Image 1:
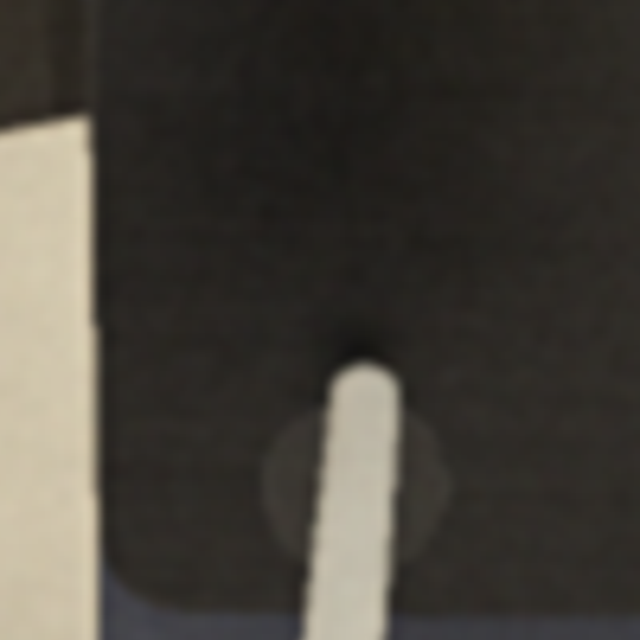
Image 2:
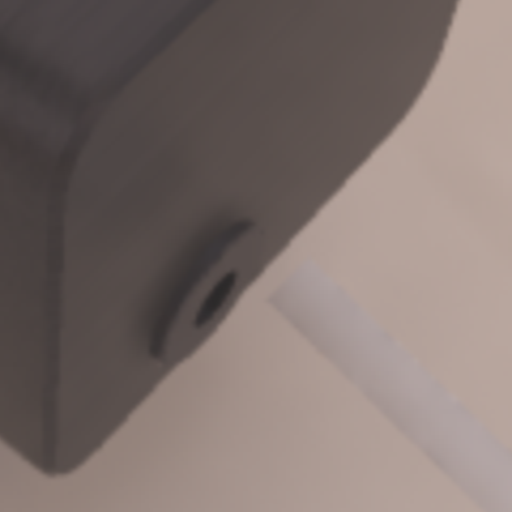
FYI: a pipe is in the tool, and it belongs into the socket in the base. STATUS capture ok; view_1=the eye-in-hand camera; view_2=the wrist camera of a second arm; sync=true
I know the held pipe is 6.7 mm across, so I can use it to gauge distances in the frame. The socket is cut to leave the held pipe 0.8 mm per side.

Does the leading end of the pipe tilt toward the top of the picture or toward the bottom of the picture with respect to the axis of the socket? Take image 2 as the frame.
up

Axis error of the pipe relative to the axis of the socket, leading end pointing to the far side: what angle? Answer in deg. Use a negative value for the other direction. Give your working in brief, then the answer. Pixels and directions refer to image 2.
If it were straight, the pipe would be seen about 77° from end-on
It's seen about 87° from end-on
Its tail end leans 87 - 77 = 10° to the far side, so its leading end points to the near side
=> -10

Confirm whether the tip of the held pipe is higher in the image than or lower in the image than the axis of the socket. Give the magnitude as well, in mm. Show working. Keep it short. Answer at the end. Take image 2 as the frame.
Leading end at (288, 279), socket at (215, 299)
Gap along the axis ≈ 8.1 mm
Pushed straight in, it lands at (229, 239)
Its miss has a component of 57.2 px toward the top of the picture
Scale that way ≈ 8.68 px/mm
Offset = 57.2 / 8.68 = 6.6 mm
=> 6.6 mm higher

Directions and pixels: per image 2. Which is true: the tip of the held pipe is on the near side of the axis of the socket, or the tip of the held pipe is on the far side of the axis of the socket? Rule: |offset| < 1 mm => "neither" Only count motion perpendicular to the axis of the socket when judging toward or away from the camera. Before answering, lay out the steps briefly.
Image 2: leading end at (288, 279), socket at (215, 299)
Image 1: leading end at (365, 397), socket at (355, 491)
Let g be the gap along the axis, d the offset away from image 2's camera, and s the offset downward in image 2
s ≈ -6.6 mm
In image 2 it looks 5.3 mm out along the axis: 0.97 g + 0.25 d = 5.3
In image 1 it looks -9.4 mm out along the axis: 0.29 g + 0.88 d + 0.38 s = -9.4
Solving: g = 8.2 mm, d = -10.5 mm
=> near side
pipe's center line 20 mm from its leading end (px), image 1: (356, 496)
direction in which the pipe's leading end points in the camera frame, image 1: [0.10, -0.59, 0.80]
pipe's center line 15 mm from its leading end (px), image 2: (387, 375)
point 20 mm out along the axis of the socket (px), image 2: (355, 396)
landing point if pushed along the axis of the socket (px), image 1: (363, 377)

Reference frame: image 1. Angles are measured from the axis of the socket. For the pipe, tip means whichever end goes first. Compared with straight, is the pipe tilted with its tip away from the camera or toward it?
It's tilted with its tip toward the camera.

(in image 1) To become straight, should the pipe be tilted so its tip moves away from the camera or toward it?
It should be tilted so its tip moves away from the camera.

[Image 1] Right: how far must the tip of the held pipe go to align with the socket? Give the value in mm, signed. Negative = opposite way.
-2.0

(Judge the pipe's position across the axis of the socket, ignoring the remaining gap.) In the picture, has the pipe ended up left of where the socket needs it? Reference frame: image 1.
No

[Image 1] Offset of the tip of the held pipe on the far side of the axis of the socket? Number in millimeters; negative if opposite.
-12.3

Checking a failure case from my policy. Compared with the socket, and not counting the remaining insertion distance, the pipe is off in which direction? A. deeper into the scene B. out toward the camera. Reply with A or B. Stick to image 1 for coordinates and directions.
B
